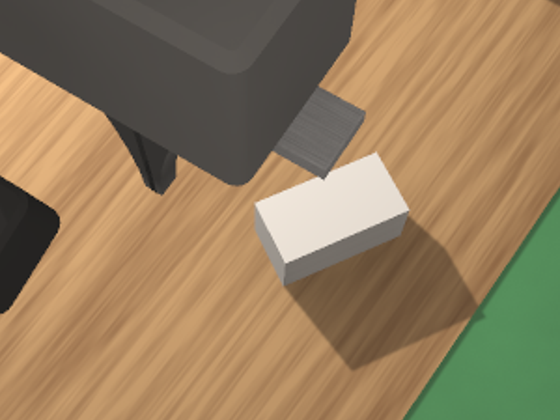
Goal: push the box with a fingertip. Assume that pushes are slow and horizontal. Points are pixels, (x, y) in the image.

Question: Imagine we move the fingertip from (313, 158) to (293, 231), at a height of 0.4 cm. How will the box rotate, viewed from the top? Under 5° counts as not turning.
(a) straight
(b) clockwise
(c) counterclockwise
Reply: c
